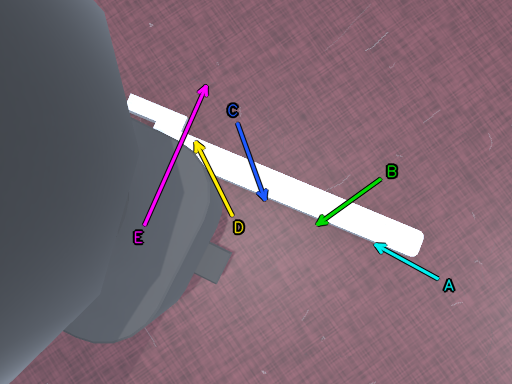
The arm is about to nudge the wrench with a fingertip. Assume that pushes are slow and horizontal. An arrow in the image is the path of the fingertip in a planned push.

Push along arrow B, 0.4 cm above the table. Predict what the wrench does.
It slides, and turns clockwise by about 15° (seen from above).
